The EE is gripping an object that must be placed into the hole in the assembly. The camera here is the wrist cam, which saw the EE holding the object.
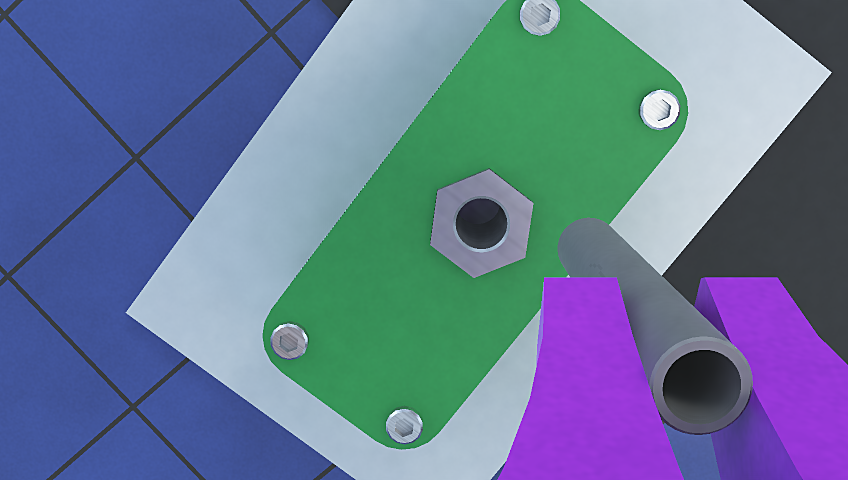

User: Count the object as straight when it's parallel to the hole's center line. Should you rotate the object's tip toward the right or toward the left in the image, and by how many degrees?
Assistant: Toward the right, 2°
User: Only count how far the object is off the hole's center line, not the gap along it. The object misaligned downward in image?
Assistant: No
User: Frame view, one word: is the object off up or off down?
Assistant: up
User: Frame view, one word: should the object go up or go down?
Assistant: down
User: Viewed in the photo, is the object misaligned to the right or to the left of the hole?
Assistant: Right
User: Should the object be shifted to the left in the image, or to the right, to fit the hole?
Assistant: It should be shifted to the left.
